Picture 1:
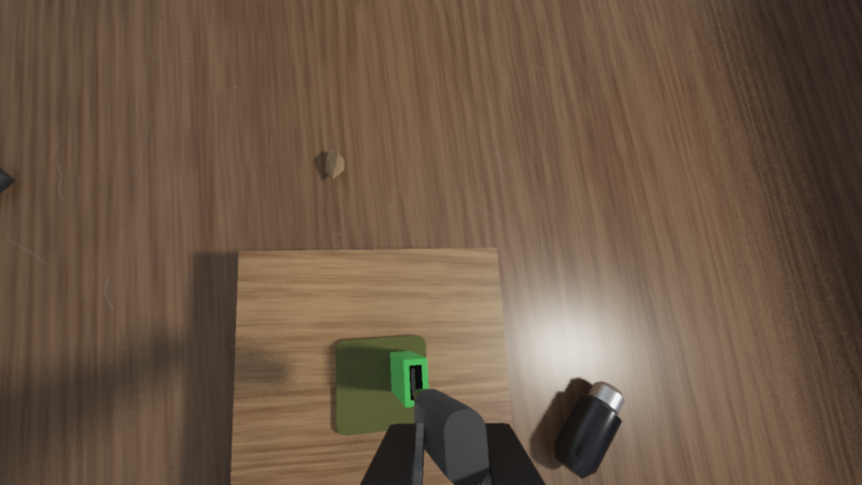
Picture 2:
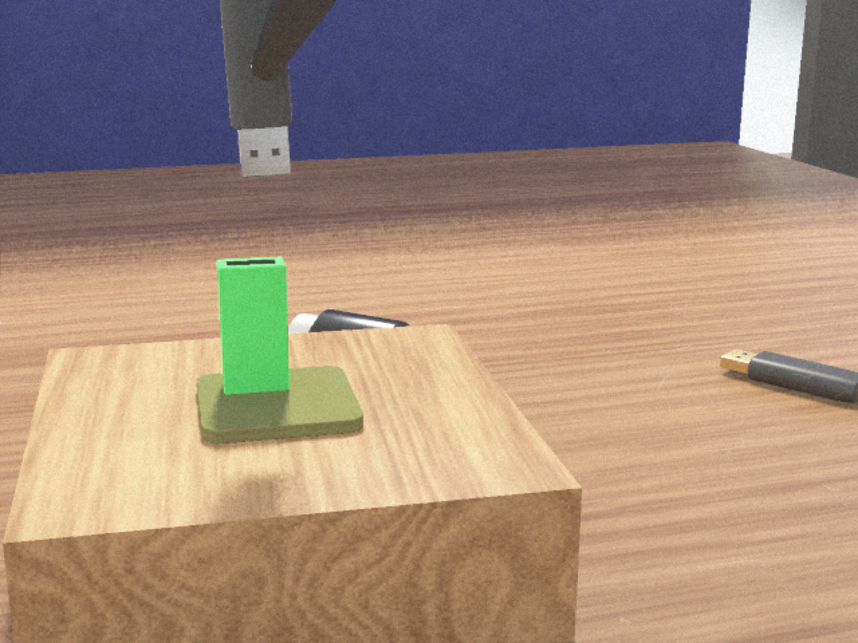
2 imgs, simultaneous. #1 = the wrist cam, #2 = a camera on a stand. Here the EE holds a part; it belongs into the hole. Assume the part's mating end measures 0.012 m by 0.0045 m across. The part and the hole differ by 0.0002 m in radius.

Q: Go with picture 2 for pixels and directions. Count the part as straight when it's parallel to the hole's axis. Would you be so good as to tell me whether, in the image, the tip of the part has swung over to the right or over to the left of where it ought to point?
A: It has swung 3° over to the right.
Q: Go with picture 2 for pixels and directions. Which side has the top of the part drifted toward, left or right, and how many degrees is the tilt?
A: Left, 3°
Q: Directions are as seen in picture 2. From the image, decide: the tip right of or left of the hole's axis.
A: right
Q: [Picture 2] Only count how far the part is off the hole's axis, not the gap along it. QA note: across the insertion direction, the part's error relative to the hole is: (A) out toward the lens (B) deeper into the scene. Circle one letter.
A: A
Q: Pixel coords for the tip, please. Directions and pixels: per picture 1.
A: (421, 409)
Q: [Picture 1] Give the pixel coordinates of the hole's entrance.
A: (416, 382)
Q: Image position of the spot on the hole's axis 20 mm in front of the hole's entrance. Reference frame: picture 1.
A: (428, 391)
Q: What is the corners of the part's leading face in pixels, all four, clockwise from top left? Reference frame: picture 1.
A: (413, 389), (427, 388), (429, 429), (415, 431)
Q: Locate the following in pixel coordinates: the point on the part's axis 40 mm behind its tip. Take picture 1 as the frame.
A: (459, 441)
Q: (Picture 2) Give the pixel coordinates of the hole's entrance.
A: (251, 262)
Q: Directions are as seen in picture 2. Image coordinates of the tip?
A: (265, 174)
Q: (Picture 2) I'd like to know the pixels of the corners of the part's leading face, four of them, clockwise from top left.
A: (240, 174), (289, 170), (291, 173), (242, 177)
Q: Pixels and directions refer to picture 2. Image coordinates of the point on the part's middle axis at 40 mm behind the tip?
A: (252, 7)
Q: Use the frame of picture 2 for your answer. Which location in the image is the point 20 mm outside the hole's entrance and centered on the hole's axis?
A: (247, 184)
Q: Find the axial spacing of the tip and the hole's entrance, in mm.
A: 23.1 mm
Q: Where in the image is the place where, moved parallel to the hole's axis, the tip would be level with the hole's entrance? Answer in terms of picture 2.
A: (269, 264)
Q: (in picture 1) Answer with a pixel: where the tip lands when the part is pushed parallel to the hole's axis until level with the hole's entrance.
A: (407, 395)
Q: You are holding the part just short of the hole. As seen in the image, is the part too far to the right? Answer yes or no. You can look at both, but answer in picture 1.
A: No
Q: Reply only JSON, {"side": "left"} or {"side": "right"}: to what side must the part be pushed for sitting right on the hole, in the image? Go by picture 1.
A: {"side": "right"}
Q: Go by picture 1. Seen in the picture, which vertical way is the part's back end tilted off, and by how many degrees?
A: Up, 3°
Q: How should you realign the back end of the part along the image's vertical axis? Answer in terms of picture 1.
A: Tilt it down
